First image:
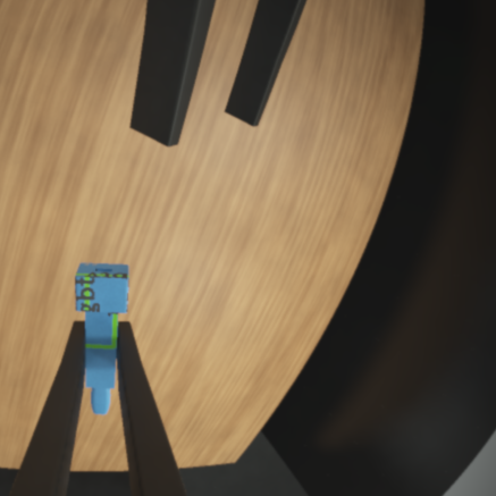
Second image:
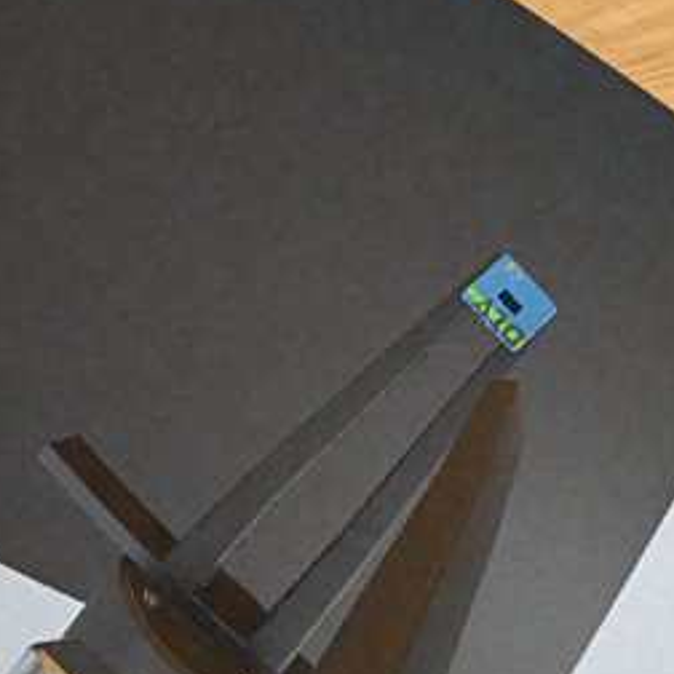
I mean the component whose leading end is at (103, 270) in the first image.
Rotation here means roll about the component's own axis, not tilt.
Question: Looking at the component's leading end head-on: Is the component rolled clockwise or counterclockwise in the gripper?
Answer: Clockwise
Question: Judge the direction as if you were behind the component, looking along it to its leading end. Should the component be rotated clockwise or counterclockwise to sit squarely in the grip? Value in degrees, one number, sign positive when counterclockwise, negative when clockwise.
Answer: -3
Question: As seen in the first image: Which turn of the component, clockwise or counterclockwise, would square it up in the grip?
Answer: Counterclockwise
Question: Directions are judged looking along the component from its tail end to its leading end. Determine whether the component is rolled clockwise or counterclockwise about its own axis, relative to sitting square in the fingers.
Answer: Counterclockwise
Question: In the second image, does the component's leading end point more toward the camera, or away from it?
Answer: Toward
